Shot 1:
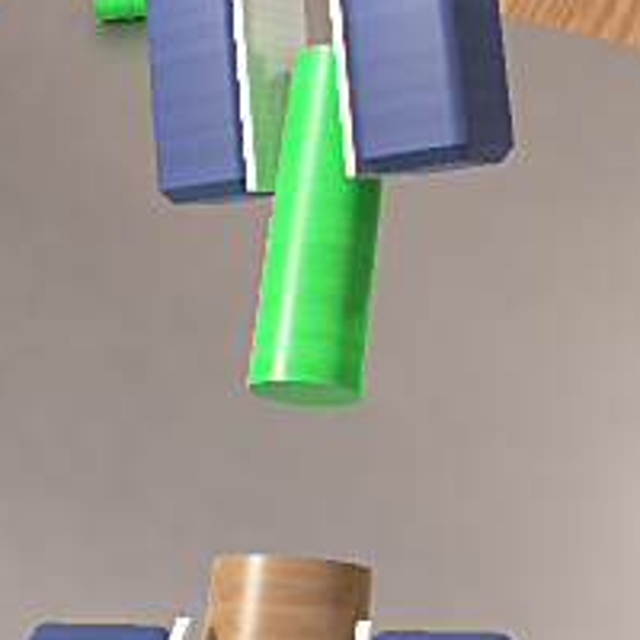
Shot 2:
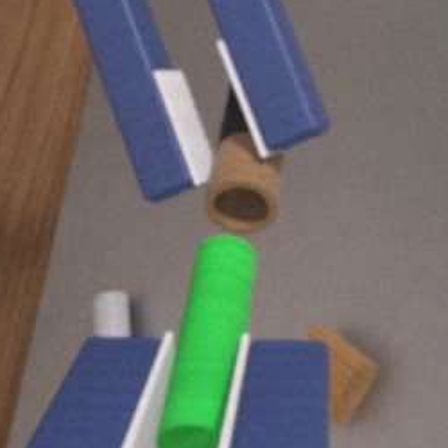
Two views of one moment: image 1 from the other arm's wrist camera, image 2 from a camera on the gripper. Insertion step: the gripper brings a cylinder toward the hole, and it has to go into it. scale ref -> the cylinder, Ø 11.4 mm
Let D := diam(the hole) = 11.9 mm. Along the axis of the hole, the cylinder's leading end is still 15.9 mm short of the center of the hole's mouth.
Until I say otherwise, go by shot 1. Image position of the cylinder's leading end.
(304, 393)
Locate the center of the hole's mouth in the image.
(294, 565)
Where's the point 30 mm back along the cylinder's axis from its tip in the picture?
(337, 121)
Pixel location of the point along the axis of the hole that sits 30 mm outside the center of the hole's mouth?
(328, 267)
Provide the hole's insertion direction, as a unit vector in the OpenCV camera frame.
[-0.06, 0.89, -0.45]
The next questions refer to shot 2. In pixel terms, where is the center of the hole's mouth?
(241, 208)
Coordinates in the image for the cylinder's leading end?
(226, 257)
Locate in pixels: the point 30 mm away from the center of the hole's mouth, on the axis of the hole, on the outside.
(222, 330)
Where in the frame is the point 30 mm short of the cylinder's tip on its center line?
(201, 405)
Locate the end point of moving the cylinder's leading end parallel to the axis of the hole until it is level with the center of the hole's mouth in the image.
(236, 198)
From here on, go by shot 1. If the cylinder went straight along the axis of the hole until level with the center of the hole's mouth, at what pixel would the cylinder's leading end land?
(284, 561)
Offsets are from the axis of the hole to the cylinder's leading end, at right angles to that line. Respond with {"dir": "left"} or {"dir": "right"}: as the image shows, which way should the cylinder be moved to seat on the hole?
{"dir": "right"}
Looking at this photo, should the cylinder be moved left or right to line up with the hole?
It should be moved right.
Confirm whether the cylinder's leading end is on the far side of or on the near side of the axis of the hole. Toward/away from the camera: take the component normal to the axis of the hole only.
near side
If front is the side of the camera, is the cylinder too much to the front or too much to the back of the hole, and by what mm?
Too much to the front, 2.7 mm.
